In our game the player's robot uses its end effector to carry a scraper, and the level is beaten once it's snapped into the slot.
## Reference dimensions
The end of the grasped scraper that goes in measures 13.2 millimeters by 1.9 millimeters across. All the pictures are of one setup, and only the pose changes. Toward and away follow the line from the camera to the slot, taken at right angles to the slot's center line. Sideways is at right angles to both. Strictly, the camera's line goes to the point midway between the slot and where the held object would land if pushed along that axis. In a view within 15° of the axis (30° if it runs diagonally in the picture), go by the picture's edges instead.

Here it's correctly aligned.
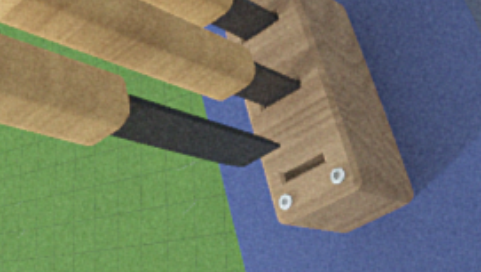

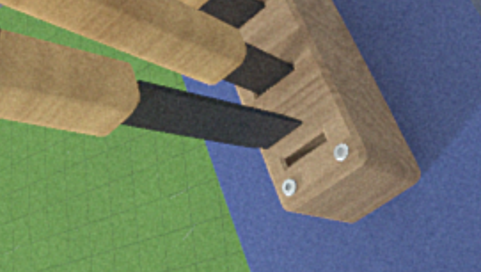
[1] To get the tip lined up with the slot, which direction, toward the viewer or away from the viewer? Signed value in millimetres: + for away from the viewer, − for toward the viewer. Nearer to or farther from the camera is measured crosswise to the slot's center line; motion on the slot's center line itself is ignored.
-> +1.6
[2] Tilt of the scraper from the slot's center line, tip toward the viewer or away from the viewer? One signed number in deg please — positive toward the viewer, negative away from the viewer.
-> +3
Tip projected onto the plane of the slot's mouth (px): [310, 143]

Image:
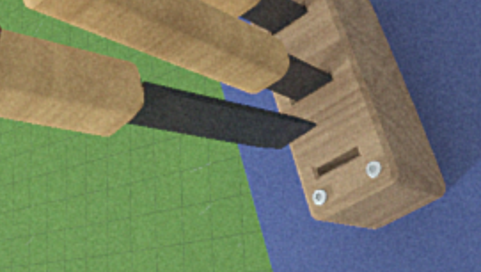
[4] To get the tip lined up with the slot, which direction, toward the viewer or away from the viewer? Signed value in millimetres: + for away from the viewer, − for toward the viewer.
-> +0.7
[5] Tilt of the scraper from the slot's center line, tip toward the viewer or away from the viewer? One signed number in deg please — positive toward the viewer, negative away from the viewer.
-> +6
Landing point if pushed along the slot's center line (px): [342, 150]

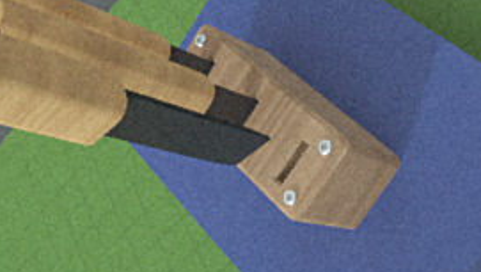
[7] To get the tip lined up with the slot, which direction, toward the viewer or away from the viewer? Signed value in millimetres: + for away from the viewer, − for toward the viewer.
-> +4.4
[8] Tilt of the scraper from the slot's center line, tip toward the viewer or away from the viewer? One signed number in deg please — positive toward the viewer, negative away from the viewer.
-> -2
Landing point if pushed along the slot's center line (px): [302, 165]

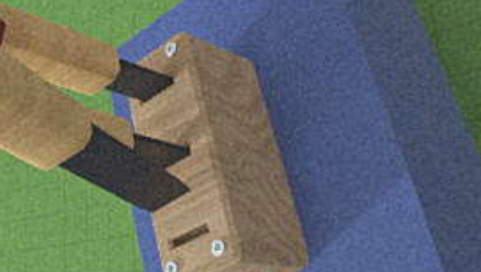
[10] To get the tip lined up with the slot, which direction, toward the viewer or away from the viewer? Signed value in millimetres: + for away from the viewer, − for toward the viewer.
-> -0.4
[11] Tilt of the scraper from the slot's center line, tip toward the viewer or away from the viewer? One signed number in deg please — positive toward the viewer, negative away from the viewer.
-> -16
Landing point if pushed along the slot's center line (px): [191, 204]

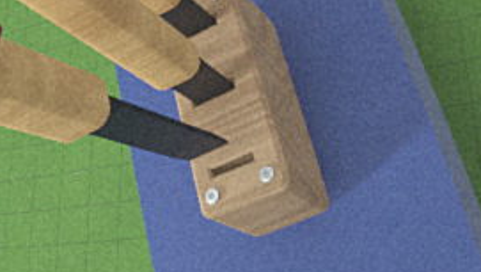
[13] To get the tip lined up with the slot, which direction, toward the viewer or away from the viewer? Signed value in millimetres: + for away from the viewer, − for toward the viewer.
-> +0.1
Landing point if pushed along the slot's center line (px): [231, 163]

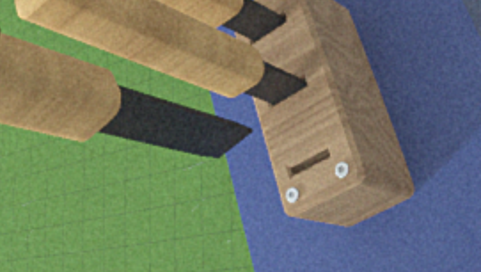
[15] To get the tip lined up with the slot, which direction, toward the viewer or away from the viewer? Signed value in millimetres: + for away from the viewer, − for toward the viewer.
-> -4.6
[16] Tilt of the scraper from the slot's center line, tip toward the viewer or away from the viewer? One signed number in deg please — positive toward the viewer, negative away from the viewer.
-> -6
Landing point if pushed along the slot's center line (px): [295, 161]

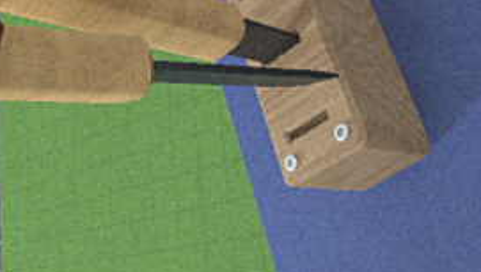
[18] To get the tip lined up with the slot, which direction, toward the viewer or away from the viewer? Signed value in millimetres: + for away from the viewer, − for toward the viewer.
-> +9.7
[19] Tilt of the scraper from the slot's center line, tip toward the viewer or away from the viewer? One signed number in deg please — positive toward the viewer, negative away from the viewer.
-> +5
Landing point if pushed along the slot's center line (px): [344, 86]
